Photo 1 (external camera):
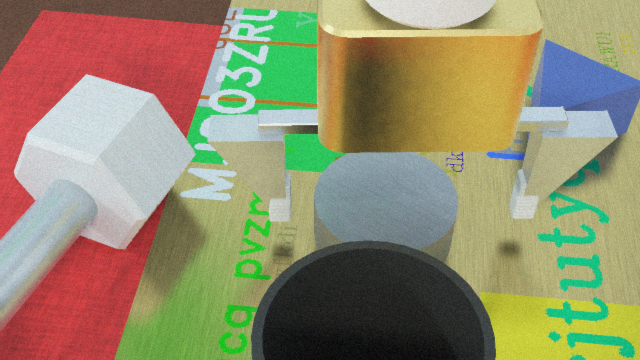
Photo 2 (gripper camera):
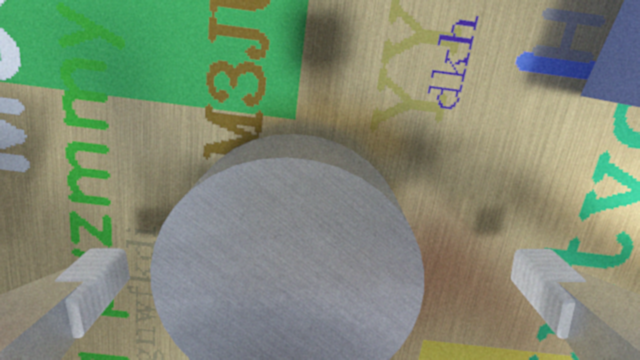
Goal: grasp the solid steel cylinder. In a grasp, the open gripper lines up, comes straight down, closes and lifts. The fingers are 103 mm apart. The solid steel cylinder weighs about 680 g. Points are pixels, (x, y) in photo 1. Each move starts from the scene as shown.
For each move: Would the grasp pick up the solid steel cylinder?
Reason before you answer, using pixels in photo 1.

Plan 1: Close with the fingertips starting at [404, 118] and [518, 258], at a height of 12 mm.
Way in: clear.
Between the pads: nothing. They close 6 mm to the side of it.
Answer: No.

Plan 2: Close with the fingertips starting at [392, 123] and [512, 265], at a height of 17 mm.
Way in: clear.
The fingers overlap it by 8 mm from their tips.
They meet a corner or a slope.
That's too steep for friction to hold.
Answer: No.

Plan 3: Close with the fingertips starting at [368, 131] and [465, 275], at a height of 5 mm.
Way in: clear.
The fingers overlap it by 21 mm from their tips.
They meet a corner or a slope.
That's too steep for friction to hold.
Answer: No.

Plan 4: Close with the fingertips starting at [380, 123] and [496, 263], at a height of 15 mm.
Way in: clear.
The fingers overlap it by 10 mm from their tips.
They meet a corner or a slope.
That's too steep for friction to hold.
Answer: No.

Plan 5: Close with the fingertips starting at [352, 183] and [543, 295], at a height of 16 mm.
Way in: a finger hits the solid steel cylinder at [345, 174].
Answer: No.
